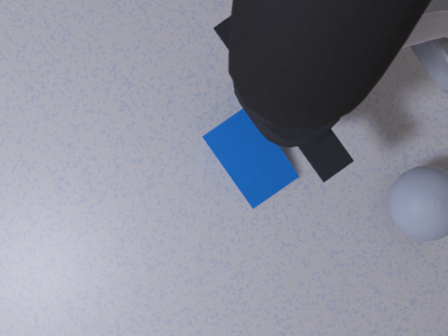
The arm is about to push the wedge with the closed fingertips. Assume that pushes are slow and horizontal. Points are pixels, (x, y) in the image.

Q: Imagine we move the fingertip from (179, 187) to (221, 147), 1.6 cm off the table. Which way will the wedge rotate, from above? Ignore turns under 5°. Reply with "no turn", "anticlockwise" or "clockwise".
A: clockwise
